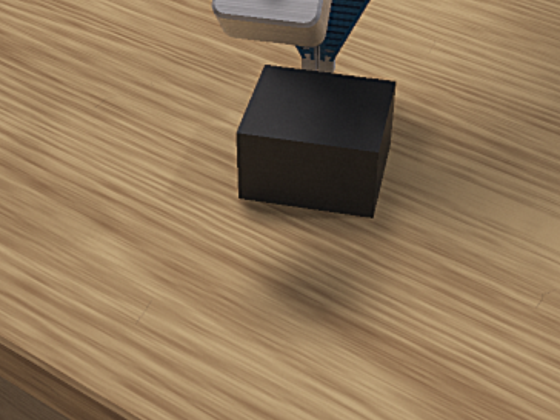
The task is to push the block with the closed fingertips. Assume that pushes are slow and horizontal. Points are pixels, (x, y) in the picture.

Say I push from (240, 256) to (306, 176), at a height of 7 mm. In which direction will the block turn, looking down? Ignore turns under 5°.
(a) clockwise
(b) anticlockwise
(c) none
c

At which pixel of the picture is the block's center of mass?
(317, 139)
